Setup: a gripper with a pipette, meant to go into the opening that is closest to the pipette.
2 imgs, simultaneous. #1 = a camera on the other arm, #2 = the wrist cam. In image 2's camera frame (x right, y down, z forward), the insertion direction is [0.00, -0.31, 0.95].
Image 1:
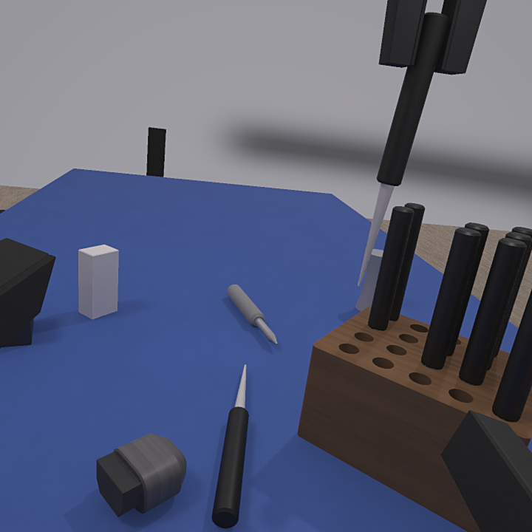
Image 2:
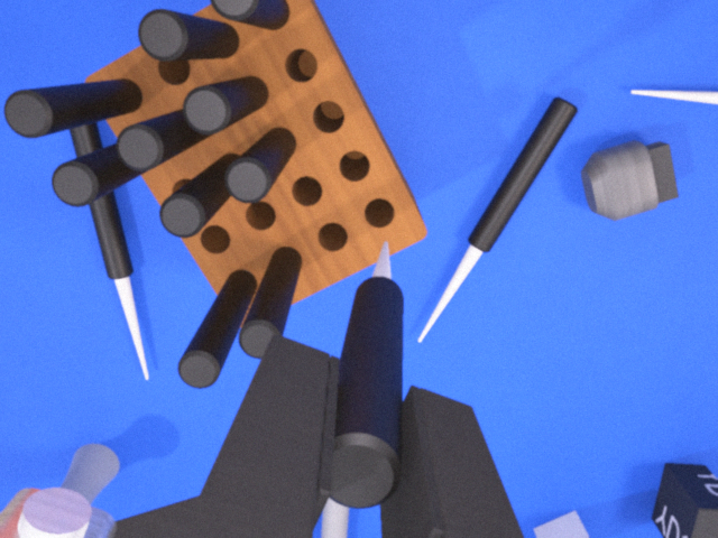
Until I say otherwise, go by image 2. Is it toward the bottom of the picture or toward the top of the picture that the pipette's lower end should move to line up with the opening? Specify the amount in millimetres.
1.1 mm up
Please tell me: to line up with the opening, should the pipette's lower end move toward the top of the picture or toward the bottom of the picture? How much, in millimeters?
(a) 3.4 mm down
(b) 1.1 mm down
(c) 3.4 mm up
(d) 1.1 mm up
d
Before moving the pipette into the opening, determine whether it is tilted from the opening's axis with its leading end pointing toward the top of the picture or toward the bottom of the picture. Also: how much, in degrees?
1.7 degrees down
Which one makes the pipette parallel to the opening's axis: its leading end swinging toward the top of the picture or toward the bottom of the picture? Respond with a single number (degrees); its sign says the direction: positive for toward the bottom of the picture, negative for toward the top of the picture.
-1.7
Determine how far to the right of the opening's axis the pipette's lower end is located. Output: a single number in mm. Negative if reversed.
0.9
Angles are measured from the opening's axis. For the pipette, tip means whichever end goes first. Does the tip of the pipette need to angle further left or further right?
Further left
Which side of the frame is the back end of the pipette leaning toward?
Left
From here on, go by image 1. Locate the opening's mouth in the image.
(348,348)
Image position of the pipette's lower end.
(358,285)
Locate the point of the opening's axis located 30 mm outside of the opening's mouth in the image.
(360,291)
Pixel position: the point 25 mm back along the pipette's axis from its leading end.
(373,234)
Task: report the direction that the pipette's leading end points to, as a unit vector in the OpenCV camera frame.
[-0.20, 0.93, 0.32]
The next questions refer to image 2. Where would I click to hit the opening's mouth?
(379,213)
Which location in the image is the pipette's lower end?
(385,243)
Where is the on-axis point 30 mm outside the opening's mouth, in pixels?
(382,237)
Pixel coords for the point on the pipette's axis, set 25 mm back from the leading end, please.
(382,268)
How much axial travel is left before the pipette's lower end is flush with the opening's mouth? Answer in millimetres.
32.6 mm
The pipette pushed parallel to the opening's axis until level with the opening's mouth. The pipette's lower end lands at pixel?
(382,216)
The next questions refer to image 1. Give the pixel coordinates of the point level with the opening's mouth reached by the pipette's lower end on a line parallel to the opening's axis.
(346,347)
